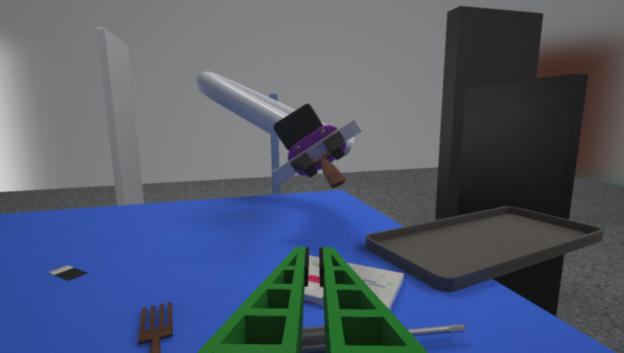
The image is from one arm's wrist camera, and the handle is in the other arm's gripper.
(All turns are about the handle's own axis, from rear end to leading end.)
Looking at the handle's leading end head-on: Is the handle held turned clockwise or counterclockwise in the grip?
Clockwise
